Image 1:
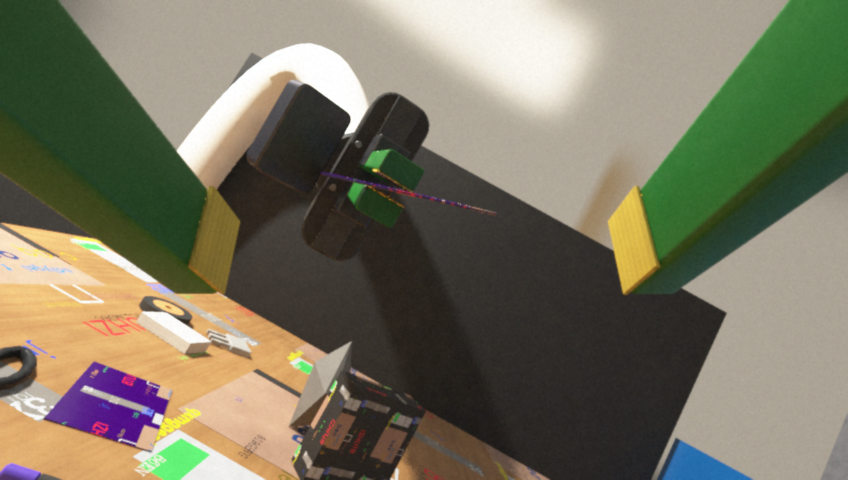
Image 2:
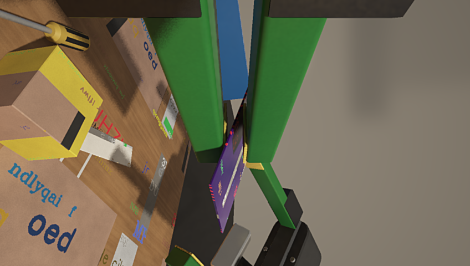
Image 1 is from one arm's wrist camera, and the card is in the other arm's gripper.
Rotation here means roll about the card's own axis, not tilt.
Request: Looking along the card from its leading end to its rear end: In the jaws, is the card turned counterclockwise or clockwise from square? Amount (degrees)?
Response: counterclockwise, 18°
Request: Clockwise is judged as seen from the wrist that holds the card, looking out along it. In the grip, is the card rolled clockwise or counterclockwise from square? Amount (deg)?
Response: clockwise, 18°
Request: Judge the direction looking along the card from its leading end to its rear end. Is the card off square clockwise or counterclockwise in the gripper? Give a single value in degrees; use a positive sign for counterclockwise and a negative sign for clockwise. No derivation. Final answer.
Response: 18
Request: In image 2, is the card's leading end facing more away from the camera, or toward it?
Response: away
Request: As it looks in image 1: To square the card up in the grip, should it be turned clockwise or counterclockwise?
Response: clockwise
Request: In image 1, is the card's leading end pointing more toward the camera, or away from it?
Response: toward
